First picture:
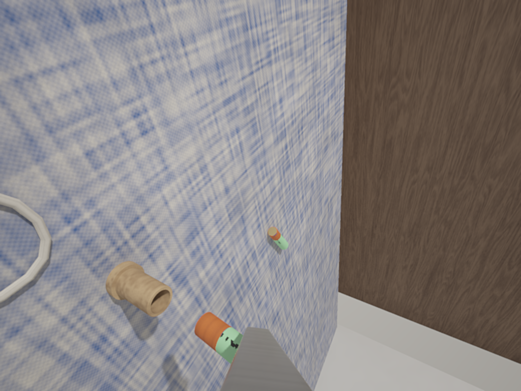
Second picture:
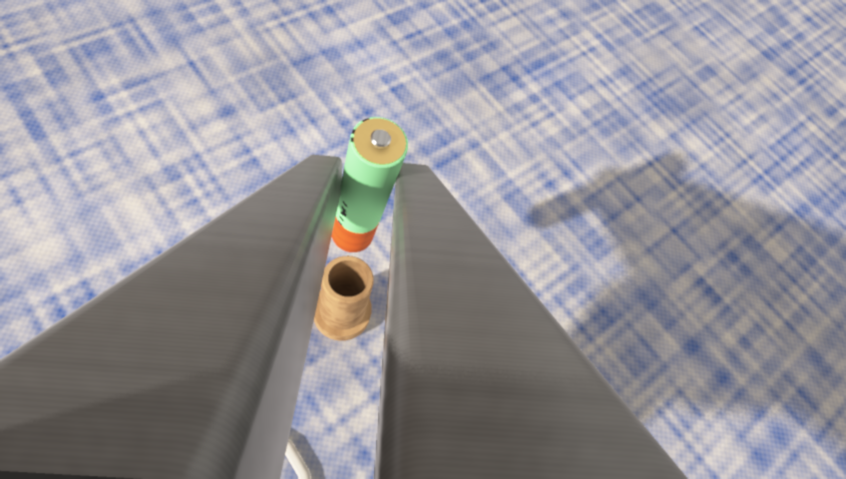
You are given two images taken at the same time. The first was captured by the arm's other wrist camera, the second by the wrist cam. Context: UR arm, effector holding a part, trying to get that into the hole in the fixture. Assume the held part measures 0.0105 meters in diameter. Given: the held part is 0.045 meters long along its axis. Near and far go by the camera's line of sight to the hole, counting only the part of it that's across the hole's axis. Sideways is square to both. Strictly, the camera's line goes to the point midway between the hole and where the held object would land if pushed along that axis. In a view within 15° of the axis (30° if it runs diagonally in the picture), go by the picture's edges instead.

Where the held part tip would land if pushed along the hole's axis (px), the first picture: [163, 298]
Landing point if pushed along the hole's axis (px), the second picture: [345, 274]
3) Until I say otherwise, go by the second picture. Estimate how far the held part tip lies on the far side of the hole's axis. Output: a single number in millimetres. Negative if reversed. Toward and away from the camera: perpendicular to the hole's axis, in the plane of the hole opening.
1
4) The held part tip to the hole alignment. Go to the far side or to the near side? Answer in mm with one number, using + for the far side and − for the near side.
-1
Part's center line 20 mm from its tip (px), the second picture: [362, 198]
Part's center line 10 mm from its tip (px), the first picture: [220, 336]
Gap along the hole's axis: 26 mm
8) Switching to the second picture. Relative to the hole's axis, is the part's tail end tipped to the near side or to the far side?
Near side
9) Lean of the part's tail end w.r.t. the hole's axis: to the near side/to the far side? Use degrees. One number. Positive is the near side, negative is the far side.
5
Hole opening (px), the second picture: [348, 278]
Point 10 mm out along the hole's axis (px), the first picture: [175, 310]
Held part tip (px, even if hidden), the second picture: [352, 233]
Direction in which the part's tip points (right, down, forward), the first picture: [-0.79, -0.24, 0.57]
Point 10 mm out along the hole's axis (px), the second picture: [350, 264]
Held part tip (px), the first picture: [203, 323]
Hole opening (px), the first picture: [160, 301]
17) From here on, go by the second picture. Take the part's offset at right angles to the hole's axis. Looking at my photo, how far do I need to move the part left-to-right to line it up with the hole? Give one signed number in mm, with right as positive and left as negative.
+1 mm
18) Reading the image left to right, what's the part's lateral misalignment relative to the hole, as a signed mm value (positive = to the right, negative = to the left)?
-1 mm
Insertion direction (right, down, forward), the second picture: [-0.18, 0.45, 0.87]
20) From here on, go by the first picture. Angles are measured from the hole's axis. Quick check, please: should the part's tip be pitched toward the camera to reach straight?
Yes
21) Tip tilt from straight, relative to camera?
2° away from the camera.
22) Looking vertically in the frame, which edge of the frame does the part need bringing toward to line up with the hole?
The bottom edge
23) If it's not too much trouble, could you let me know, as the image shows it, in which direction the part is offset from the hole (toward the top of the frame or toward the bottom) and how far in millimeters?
Toward the top of the frame, 1 mm
